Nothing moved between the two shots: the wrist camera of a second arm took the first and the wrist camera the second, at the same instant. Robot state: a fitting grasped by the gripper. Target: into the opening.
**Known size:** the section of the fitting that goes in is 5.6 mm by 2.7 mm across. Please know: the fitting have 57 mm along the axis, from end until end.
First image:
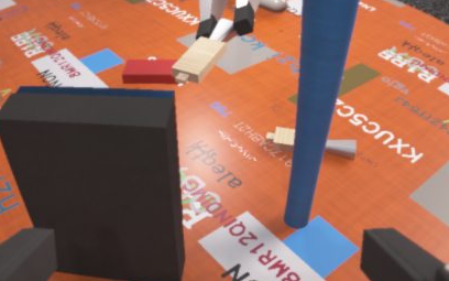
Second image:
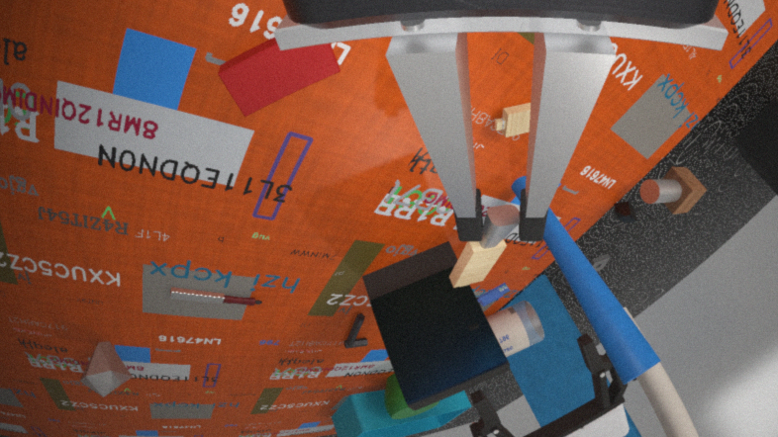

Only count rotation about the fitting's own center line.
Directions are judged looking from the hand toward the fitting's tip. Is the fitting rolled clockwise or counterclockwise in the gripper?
counterclockwise

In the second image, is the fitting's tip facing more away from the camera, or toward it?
away
